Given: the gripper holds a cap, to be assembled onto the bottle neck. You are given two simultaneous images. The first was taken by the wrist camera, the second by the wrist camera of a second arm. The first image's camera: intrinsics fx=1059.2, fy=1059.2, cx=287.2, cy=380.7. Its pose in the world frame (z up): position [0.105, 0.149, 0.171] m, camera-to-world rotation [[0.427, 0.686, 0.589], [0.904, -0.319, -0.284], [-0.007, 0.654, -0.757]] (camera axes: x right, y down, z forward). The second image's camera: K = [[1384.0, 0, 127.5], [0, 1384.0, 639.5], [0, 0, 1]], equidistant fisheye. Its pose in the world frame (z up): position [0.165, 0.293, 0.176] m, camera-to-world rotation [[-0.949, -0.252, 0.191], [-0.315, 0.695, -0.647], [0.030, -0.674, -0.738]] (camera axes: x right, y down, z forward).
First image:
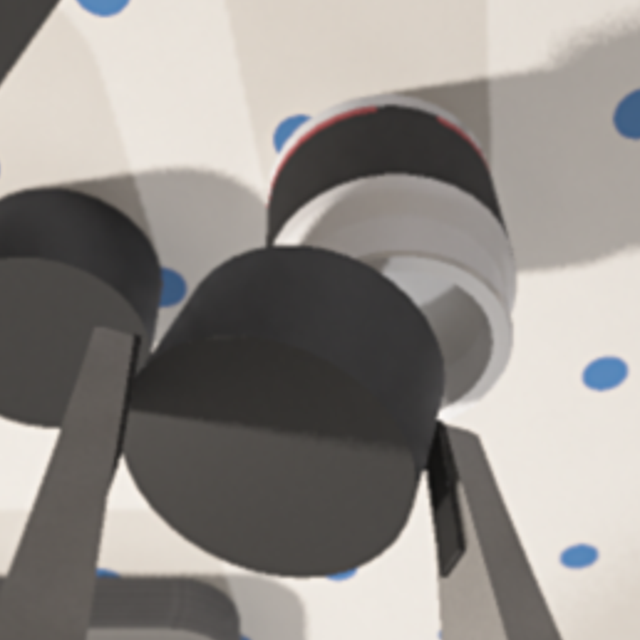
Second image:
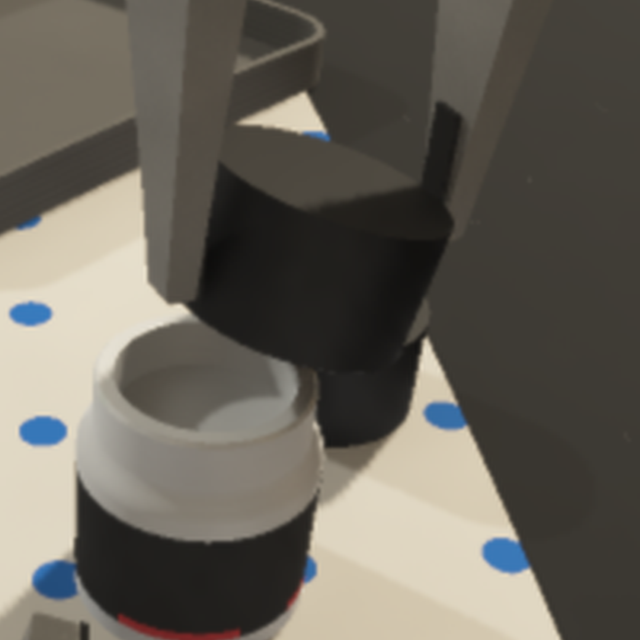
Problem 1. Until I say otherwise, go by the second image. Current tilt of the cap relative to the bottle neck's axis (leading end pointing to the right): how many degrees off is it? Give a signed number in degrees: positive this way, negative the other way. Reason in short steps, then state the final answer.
Leading end at (284, 308)
20 mm back along its center line: (326, 197)
If it were straight, that would be at (297, 200)
The difference has a component of 28.9 px to the right
At about 6.57 px/mm, that's 28.9 / 6.57 = 4.4 mm
Its rear end leans asin(4.4 / 20) = 13° that way, so its leading end points to the left
Answer: -13

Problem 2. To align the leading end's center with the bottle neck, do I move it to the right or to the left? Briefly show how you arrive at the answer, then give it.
Leading end at (284, 308), bottle neck at (206, 373)
Gap along the axis ≈ 8.5 mm
Pushed straight on, it lands at (279, 351)
Its miss has a component of 70.4 px to the right
Scale that way ≈ 6.21 px/mm
Offset = 70.4 / 6.21 = 11.3 mm
Answer: left

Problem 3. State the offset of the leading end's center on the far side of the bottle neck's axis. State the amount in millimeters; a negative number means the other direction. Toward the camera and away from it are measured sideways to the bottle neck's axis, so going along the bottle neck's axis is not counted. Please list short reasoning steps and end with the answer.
The second image: leading end at (284, 308), bottle neck at (206, 373)
The first image: leading end at (309, 365), bottle neck at (396, 350)
Let g be the gap along the axis, d the offset away from the second image's camera, and s the offset to the right in the second image
s ≈ 11.3 mm
In the second image it looks 11.6 mm out along the axis: 0.8 g + 0.59 d - 0.02 s = 11.6
In the first image it looks -12.8 mm across the axis (right is positive): -0.89 d - 0.47 s = -12.8
Solving: g = 8.6 mm, d = 8.4 mm
Answer: 8.4

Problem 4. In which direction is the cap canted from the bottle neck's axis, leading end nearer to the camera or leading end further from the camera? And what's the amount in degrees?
10° nearer
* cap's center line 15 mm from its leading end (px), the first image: (280, 427)
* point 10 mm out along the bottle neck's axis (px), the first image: (401, 393)
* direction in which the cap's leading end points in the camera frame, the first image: [0.27, -0.57, 0.78]
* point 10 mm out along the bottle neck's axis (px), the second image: (210, 322)
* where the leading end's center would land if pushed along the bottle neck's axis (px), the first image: (308, 329)

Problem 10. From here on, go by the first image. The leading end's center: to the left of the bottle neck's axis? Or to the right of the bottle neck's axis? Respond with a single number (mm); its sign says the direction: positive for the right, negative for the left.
-13.1

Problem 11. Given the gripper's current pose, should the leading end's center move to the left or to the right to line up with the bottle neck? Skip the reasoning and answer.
right
